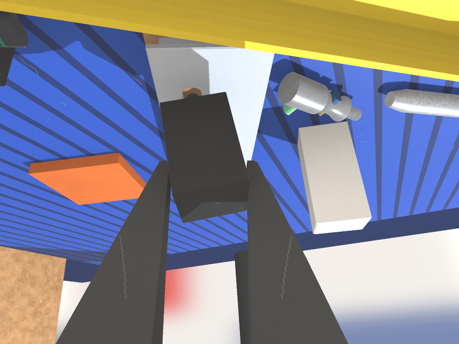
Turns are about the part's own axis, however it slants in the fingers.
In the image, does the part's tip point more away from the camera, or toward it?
Away

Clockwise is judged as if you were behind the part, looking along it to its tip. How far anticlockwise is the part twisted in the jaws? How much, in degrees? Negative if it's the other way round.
1
